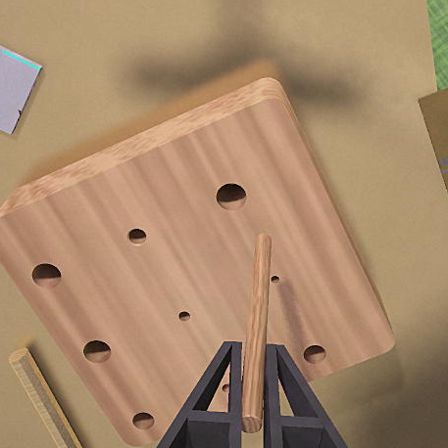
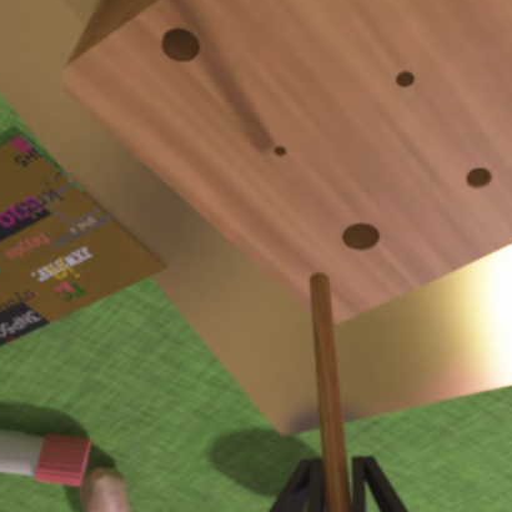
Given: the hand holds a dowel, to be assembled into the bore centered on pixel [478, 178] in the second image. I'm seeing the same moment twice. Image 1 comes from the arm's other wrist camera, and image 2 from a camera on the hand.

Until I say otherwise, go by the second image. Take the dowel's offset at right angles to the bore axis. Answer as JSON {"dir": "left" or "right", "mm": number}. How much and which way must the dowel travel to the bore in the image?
{"dir": "right", "mm": 36}

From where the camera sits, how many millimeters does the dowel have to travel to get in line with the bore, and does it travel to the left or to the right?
36 mm, to the right

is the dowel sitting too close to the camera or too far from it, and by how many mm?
too far from the camera, 9 mm

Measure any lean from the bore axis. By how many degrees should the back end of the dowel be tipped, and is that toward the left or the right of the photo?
4°, toward the left.

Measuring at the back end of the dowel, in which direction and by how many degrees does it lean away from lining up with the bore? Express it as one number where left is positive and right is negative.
-4°
